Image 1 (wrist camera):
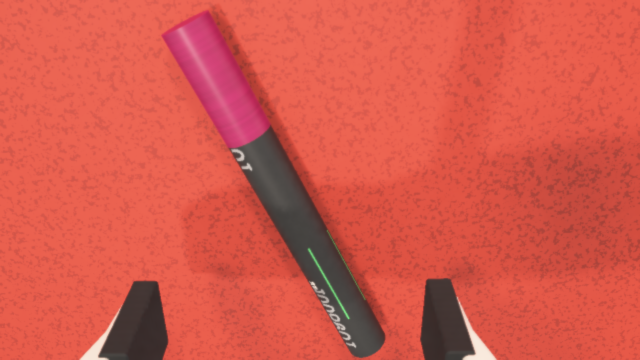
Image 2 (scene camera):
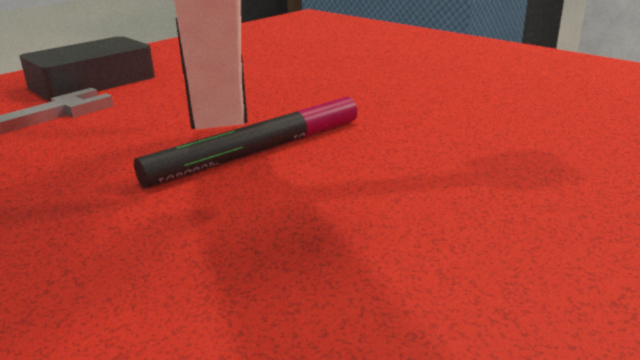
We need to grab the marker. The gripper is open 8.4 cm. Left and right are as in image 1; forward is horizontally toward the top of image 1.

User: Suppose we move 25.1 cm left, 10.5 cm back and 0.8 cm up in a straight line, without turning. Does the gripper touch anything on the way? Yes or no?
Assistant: No
